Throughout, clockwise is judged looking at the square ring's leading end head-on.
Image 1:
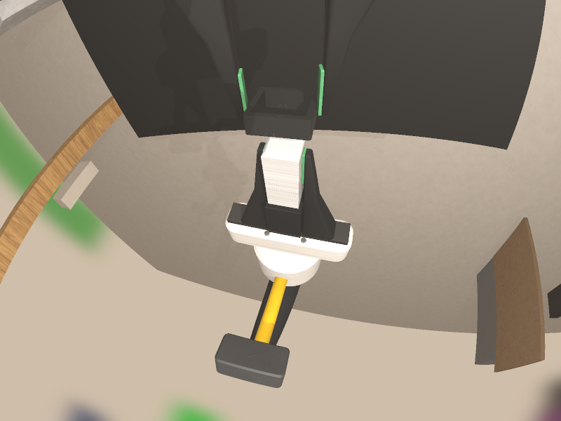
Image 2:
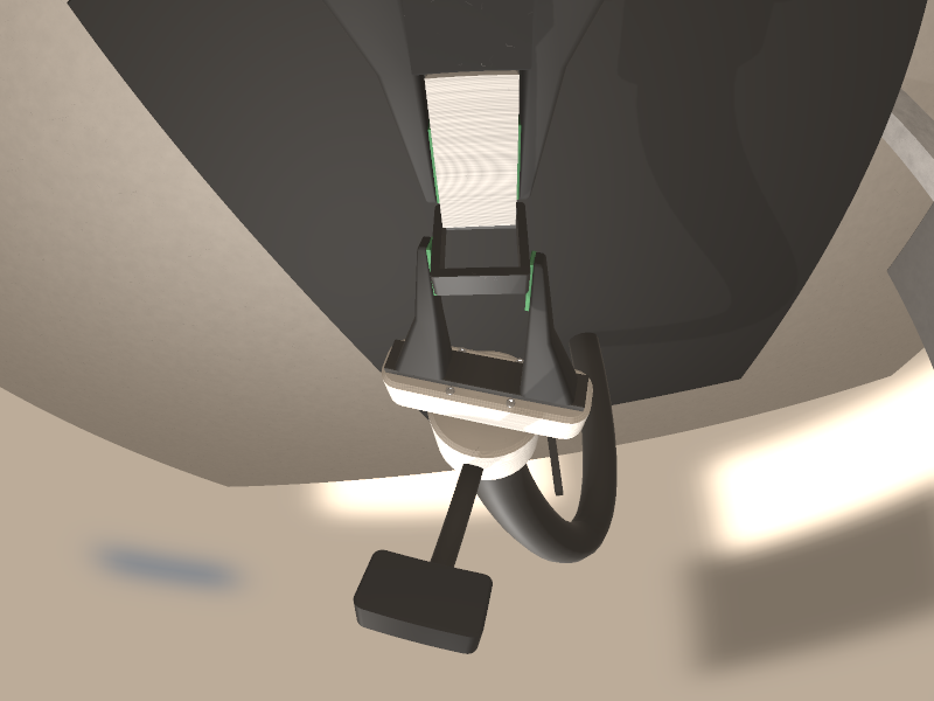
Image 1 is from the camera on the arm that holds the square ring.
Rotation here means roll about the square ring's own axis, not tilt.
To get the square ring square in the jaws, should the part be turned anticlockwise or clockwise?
Clockwise
